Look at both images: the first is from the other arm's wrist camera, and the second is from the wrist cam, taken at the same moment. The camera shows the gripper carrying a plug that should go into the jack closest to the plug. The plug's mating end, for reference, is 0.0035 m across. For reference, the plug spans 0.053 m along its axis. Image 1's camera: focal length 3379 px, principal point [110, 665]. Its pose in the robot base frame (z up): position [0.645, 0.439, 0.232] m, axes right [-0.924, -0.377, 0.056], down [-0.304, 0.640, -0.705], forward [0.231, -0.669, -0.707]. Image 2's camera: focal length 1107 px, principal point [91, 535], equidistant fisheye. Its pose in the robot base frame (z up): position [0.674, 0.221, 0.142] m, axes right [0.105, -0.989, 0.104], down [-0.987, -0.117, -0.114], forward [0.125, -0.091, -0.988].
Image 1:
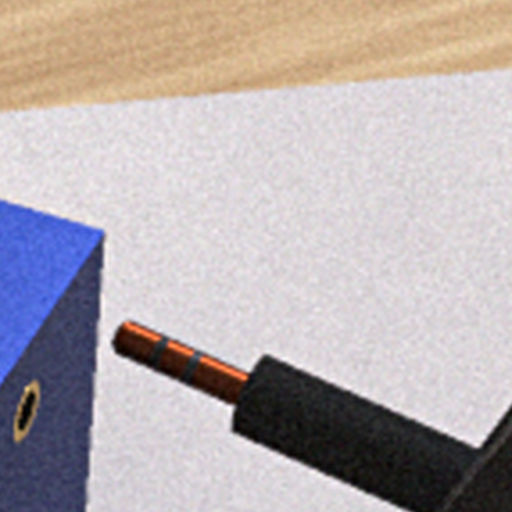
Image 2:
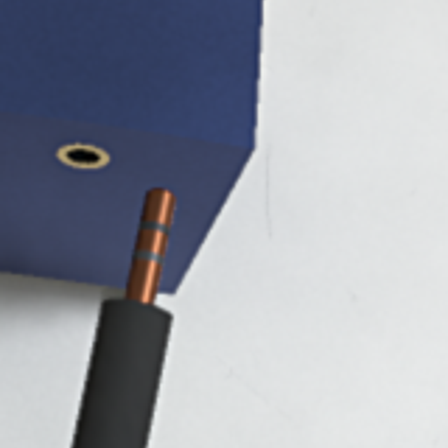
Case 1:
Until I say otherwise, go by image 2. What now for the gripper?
Swing the plug's tail end 5.5 degrees to the right and 4.2 degrees nearer to the camera, pivoting on its tip. Shift the plug 9.3 mm to the left and 3.8 mm further from the camera. Then push it straight in.
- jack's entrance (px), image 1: [26, 411]
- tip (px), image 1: [117, 334]
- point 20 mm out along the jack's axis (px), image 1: [225, 473]
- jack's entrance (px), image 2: [83, 156]
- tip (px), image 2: [161, 192]
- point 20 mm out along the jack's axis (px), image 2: [63, 317]
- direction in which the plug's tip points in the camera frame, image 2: [0.20, -0.98, 0.05]
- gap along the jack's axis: 5.3 mm
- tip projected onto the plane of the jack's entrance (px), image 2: [165, 150]
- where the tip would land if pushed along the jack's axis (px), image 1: [65, 318]

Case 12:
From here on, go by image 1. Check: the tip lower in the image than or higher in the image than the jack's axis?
higher
